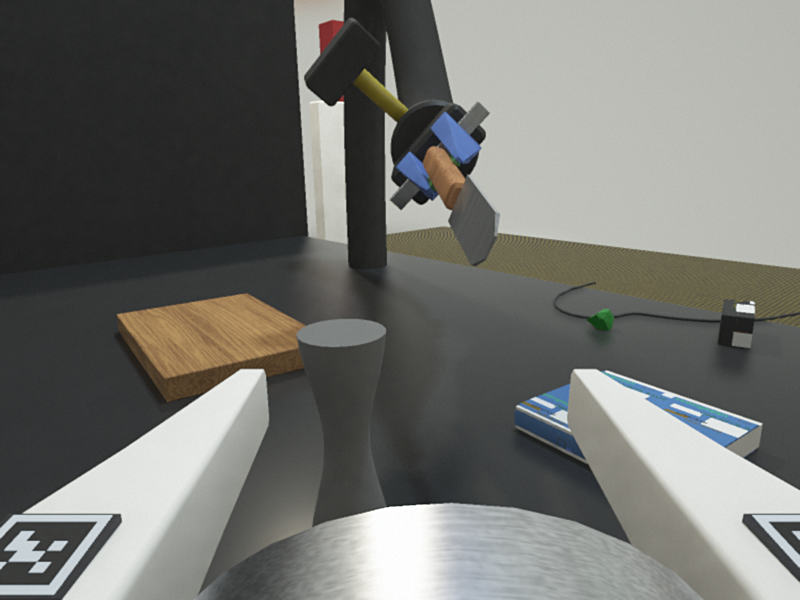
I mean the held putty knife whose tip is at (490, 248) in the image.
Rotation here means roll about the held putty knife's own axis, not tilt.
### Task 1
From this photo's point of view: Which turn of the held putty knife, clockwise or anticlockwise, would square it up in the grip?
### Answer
Clockwise
